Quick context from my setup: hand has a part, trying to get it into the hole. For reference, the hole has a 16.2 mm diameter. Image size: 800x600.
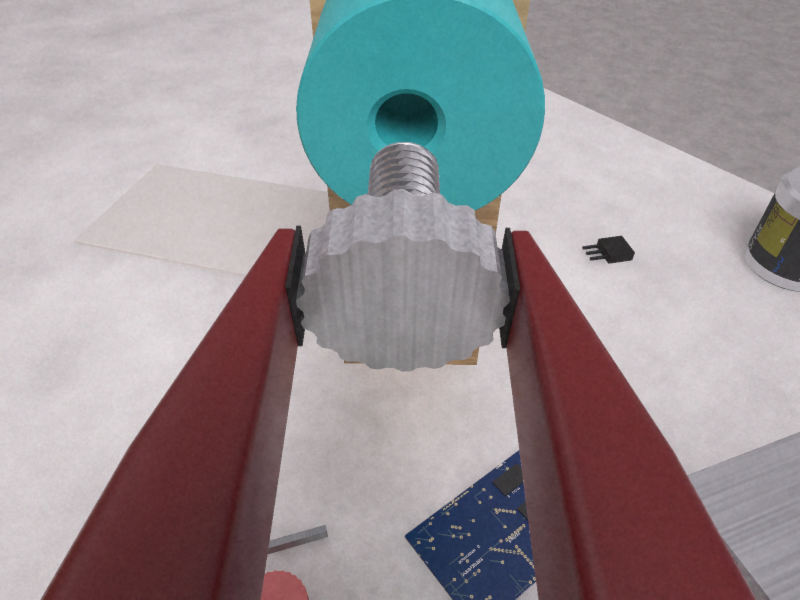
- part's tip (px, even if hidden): x=404, y=169
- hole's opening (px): x=406, y=127
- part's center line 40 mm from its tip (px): x=402, y=303
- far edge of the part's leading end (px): x=403, y=194
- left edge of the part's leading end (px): x=372, y=169
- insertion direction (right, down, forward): [0.01, -0.69, 0.73]
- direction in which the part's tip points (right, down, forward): [0.01, -0.75, 0.66]
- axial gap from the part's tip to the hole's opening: 21.1 mm
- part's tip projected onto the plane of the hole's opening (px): x=404, y=124
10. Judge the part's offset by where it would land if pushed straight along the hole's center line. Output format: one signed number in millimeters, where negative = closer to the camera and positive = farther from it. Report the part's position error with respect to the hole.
-0.7
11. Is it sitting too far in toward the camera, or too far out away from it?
Too far in toward the camera
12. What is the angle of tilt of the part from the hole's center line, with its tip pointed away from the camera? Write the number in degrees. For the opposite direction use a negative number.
-5
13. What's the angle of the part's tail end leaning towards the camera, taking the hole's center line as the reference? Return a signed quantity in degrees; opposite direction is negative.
-5
